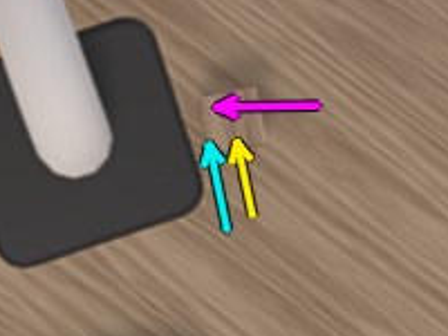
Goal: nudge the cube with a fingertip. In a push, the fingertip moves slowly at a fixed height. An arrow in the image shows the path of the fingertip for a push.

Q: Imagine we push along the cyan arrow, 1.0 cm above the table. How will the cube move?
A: It slides, and turns clockwise by about 30° (seen from above).
